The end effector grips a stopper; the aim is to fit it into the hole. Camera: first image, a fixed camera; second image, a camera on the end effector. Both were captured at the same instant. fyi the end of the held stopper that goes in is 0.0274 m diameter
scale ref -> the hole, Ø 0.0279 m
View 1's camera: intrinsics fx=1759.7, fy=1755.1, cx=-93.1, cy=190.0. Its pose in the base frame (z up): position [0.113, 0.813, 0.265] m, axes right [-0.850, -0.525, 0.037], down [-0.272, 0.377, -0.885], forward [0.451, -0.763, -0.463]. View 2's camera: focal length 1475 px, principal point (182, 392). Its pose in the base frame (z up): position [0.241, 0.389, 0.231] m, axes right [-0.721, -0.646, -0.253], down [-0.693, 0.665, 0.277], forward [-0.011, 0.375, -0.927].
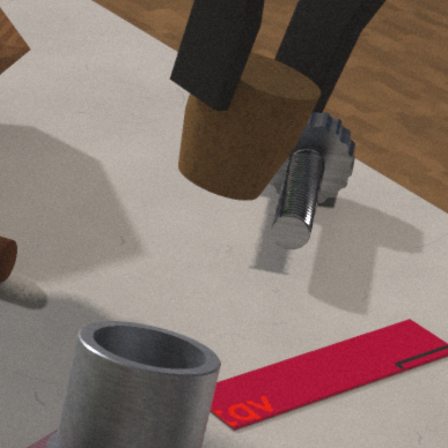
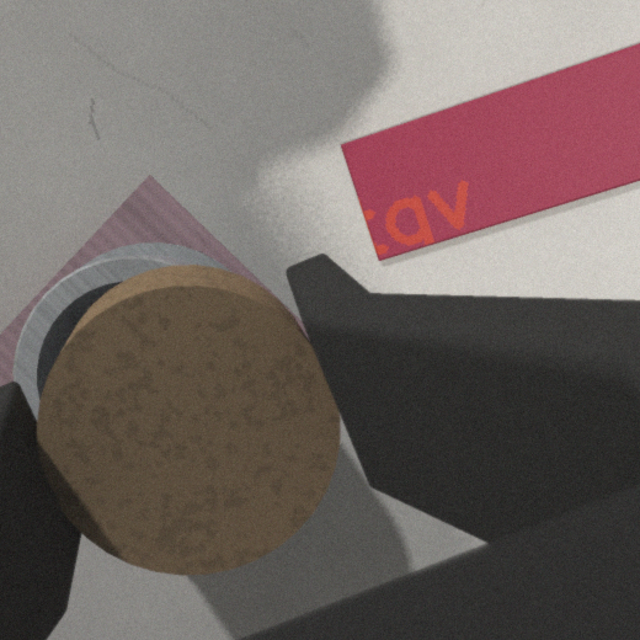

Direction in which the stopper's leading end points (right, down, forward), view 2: [0.00, -0.27, 0.96]
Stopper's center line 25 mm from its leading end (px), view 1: (256, 86)
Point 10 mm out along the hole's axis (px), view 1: (158, 308)
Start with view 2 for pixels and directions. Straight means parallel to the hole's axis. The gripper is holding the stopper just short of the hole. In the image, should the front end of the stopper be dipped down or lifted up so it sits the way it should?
down
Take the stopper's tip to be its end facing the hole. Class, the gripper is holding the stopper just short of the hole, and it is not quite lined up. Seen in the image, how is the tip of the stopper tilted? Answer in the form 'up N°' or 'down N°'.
up 10°
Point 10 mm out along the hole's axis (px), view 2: (124, 384)
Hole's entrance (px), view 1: (149, 346)
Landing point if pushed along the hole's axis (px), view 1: (182, 341)
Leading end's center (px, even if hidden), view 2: (187, 358)
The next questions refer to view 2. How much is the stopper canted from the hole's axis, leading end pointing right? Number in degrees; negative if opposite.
-4
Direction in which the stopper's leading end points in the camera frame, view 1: [-0.28, 0.87, 0.39]
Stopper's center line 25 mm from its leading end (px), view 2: (188, 422)
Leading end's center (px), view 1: (218, 179)
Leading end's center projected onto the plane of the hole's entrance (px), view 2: (209, 336)
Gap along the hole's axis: 41.9 mm
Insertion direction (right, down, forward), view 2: [0.08, -0.10, 0.99]
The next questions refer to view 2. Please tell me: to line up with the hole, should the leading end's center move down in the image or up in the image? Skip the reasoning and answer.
Down
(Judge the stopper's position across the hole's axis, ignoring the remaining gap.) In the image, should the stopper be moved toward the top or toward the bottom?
Bottom
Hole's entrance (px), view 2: (132, 378)
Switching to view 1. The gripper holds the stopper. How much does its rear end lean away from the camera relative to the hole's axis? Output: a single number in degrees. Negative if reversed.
-7
